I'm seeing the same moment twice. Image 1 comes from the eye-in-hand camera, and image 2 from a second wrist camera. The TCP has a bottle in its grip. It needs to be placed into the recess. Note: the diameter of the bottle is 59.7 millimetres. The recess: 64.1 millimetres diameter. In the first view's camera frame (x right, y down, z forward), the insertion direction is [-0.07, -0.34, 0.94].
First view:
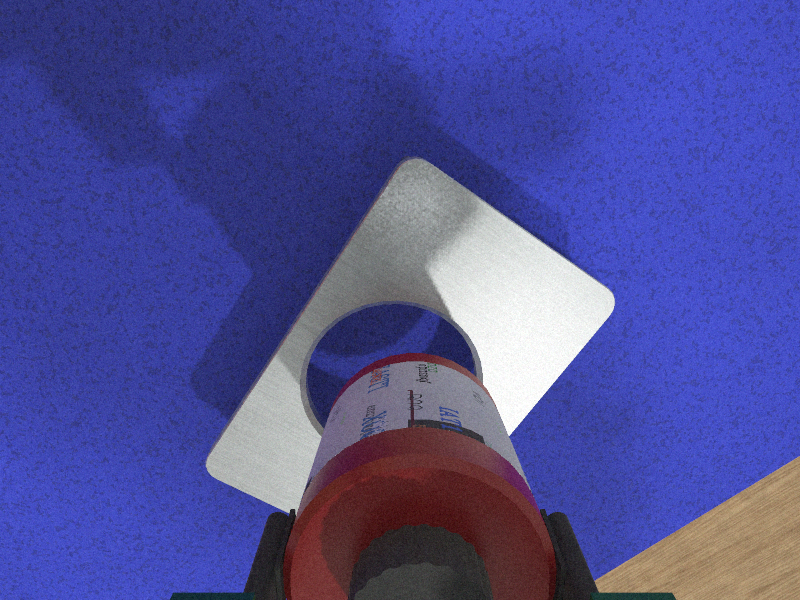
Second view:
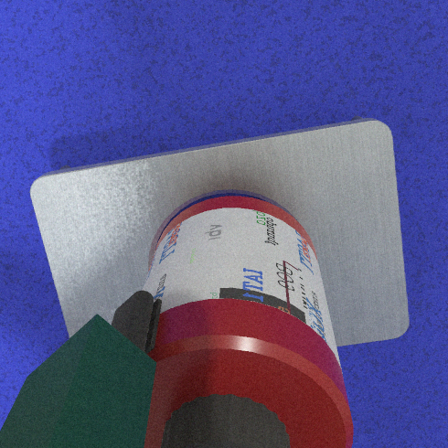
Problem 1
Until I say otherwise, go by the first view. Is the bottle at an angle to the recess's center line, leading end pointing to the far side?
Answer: yes

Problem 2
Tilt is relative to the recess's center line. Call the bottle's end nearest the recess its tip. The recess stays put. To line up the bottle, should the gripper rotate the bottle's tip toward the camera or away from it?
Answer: Rotate the tip 9° toward the camera.

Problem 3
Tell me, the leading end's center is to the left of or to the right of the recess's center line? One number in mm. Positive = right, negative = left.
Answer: 5.2

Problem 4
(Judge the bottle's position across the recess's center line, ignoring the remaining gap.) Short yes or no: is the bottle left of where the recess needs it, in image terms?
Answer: No

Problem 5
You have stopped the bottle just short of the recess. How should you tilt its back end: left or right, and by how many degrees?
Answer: Right, 3°

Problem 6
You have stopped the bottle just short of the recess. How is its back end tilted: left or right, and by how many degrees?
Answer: Left, 3°

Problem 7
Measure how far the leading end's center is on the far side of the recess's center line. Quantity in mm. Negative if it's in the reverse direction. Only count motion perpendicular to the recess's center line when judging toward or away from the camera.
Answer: 8.7

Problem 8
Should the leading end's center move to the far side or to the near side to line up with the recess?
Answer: near side

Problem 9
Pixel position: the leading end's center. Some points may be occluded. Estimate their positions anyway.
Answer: (413,434)

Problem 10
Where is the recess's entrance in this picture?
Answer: (392,386)

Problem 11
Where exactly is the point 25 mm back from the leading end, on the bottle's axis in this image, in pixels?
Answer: (415,471)

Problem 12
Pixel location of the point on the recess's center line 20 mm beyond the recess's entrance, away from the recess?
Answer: (395,415)

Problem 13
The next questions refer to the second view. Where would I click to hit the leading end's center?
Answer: (235,266)

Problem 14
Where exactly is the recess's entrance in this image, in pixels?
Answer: (230,269)

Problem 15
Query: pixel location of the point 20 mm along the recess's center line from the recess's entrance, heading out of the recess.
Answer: (231,292)

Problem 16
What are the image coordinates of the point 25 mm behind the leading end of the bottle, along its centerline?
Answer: (232,309)

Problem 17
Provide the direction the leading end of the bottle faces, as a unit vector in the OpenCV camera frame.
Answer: [0.07, -0.39, 0.92]

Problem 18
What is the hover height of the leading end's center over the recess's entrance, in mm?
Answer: 19.3

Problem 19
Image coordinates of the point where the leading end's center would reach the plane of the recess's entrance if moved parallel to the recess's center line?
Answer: (234,246)

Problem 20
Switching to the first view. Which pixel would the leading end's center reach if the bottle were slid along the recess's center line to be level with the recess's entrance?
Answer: (409,405)

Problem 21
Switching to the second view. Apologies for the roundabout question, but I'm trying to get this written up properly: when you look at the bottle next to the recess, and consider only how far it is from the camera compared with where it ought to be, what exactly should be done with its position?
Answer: Move it farther from the camera
